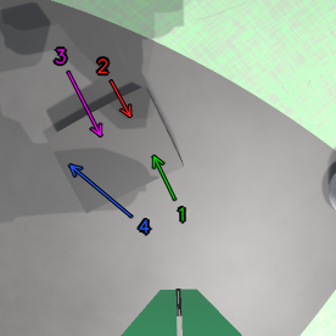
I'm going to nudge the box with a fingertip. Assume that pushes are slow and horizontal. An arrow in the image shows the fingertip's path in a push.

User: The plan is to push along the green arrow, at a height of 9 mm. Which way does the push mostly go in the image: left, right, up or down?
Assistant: up

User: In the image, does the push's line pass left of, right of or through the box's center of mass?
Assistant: Right of it

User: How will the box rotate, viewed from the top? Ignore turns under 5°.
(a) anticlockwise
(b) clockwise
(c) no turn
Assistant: a
